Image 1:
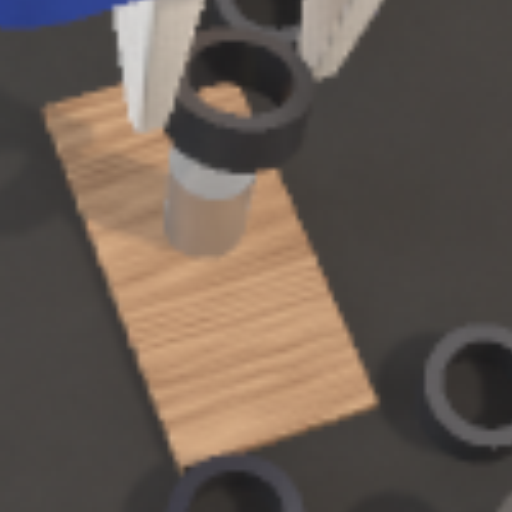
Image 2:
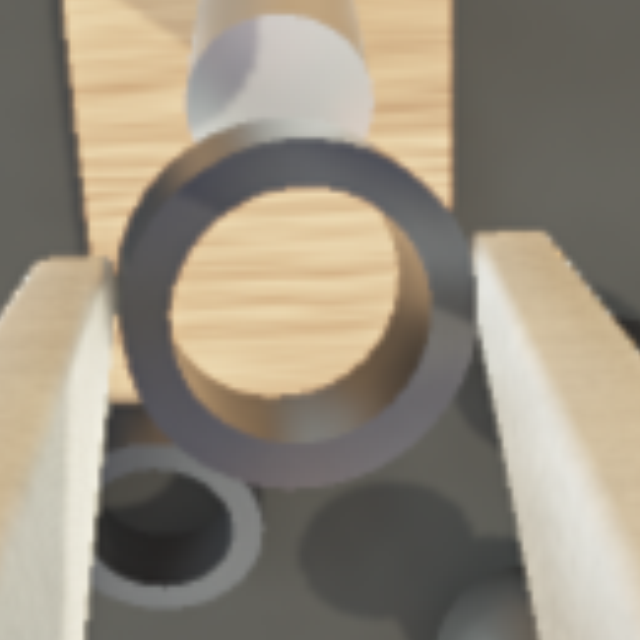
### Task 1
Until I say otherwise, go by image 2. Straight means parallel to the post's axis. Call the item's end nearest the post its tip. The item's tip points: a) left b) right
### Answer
a
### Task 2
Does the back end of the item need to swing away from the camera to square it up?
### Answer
Yes
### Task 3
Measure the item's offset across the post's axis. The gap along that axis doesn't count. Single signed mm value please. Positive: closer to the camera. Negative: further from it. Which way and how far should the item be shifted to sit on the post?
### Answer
5.6
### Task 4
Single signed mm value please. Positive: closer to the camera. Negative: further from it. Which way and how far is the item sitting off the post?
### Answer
-5.6
